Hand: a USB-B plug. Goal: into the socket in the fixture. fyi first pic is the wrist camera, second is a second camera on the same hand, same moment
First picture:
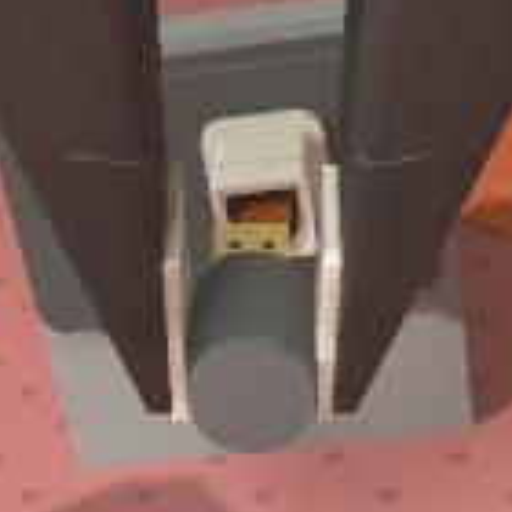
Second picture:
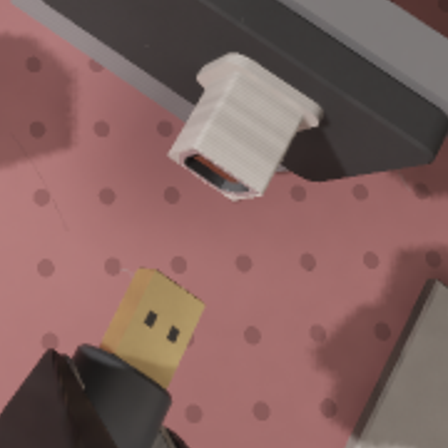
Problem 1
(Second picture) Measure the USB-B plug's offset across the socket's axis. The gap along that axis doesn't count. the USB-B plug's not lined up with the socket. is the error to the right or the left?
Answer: to the right
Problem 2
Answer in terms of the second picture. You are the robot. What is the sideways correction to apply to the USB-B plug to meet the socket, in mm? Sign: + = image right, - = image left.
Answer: -1.6 mm
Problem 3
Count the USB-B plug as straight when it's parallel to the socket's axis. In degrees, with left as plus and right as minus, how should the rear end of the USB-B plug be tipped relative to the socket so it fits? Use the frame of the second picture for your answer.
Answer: +3°
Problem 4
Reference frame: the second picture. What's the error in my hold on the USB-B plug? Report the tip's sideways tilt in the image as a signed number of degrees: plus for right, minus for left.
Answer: -3°
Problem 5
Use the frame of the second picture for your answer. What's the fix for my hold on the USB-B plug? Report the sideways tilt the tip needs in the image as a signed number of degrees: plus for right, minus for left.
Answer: 3°
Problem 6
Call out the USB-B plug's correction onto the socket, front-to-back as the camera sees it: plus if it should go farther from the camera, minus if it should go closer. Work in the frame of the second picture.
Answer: +5.6 mm
